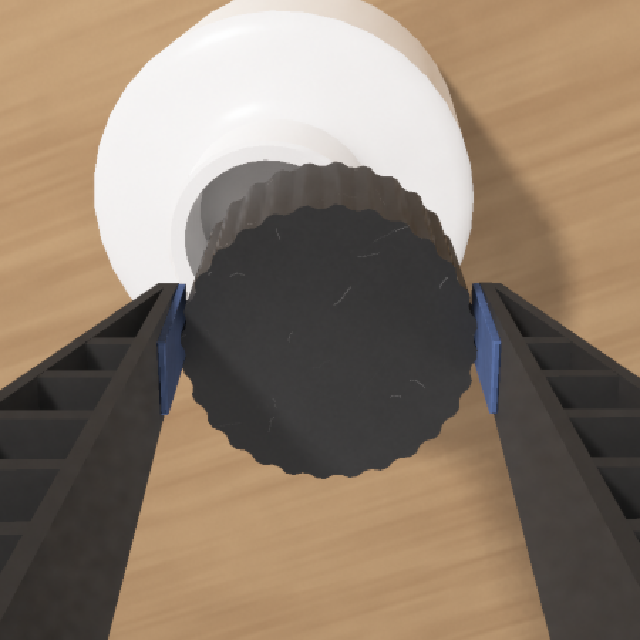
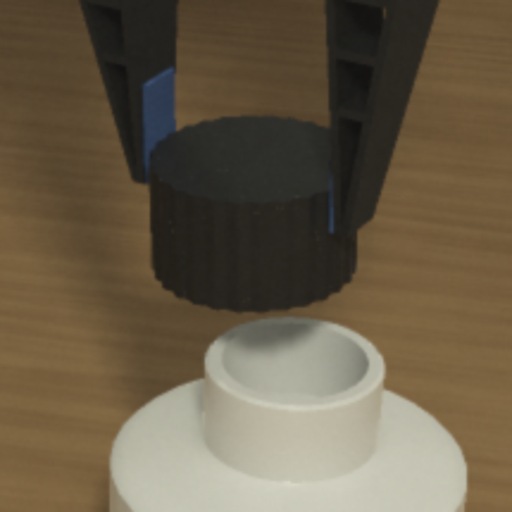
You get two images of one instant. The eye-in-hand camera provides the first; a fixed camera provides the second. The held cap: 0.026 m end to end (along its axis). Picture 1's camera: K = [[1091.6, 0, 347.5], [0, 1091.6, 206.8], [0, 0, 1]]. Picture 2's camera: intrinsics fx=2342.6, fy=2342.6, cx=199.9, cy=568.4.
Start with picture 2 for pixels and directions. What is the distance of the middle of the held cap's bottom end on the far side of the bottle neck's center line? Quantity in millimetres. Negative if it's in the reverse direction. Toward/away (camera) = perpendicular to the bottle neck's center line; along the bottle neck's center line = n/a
+7
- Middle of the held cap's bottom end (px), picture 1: [329, 287]
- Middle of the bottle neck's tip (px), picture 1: [270, 243]
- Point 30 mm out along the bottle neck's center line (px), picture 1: [251, 301]
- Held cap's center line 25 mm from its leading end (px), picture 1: [329, 345]
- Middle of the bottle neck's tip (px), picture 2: [295, 360]
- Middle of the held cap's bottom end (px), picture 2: [254, 264]
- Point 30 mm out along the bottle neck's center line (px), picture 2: [302, 240]
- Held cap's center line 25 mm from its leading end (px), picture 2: [254, 159]
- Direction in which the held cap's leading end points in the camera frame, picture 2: [0.01, 0.82, 0.57]
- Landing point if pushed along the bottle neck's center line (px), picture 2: [250, 341]
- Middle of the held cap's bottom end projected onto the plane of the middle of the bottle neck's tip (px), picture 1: [334, 250]
